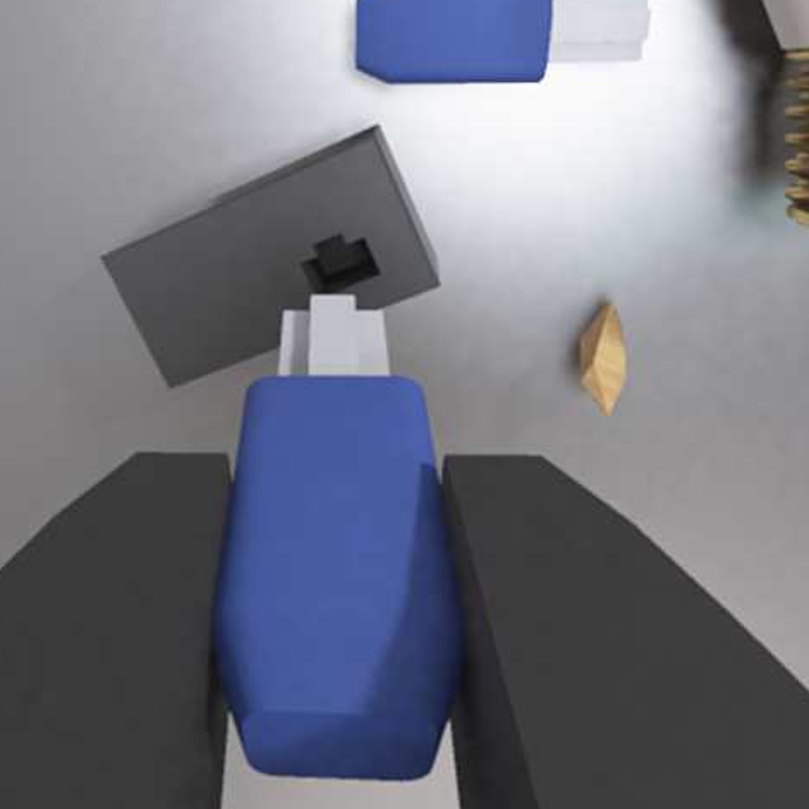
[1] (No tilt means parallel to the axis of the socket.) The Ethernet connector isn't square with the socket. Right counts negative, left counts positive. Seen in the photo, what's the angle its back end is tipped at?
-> -10°
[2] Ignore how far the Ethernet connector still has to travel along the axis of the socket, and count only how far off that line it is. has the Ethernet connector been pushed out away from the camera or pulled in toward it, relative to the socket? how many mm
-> pulled in toward the camera, 3.8 mm
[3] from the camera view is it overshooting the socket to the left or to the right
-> to the right
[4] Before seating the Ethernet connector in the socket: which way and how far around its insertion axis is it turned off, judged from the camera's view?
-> clockwise 24°
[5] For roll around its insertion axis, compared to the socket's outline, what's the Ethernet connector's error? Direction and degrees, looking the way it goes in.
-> Clockwise 24°
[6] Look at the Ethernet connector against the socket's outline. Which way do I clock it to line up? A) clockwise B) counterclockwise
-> B
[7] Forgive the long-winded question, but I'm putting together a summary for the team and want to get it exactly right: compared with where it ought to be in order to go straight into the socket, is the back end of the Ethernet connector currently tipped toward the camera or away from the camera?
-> Away
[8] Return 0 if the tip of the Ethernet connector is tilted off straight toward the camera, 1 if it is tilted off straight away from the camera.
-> 0
